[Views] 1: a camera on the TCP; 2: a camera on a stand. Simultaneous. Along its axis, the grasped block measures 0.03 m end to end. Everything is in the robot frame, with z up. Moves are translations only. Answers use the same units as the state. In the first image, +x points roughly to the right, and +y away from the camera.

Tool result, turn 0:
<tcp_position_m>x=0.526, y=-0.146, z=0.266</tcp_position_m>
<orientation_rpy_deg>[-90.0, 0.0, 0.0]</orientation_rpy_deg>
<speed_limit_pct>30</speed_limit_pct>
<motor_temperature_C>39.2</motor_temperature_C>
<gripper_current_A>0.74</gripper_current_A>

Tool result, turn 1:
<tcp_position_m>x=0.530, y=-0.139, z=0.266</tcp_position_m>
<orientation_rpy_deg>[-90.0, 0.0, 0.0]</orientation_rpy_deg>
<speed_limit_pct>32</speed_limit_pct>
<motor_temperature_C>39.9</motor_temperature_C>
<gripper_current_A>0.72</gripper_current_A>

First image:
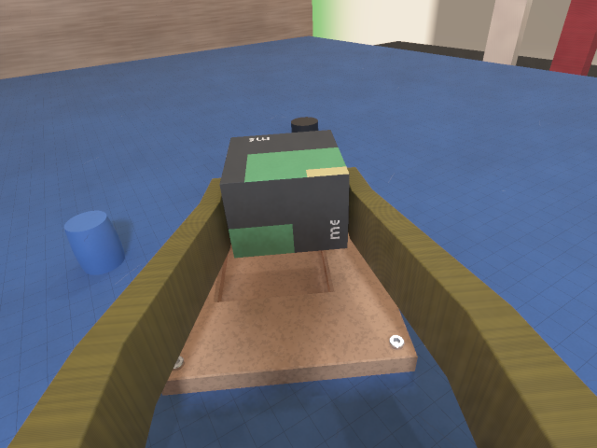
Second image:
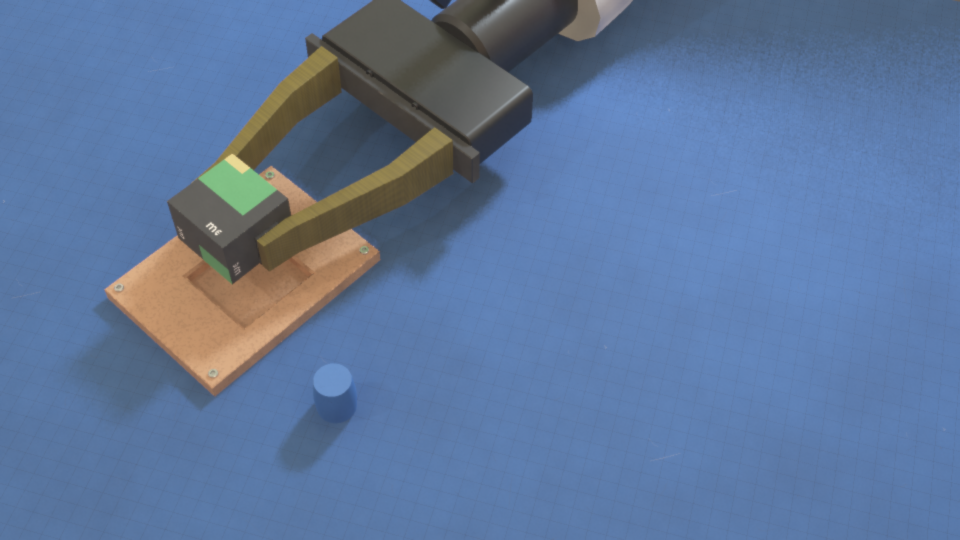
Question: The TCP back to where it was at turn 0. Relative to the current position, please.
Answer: x=-0.004, y=-0.007, z=0.000
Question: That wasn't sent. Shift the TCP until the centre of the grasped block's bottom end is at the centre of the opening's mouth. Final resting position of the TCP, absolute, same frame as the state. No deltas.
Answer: x=0.522, y=-0.136, z=0.245
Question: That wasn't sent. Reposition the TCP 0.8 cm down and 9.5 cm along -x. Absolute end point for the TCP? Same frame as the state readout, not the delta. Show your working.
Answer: Now at x=0.530, y=-0.139, z=0.266
Move by x=-0.095, y=0.000, z=-0.008
x: 0.530 - 0.095 = 0.435
y: -0.139 + 0.000 = -0.139
z: 0.266 - 0.008 = 0.258
So: x=0.435, y=-0.139, z=0.258
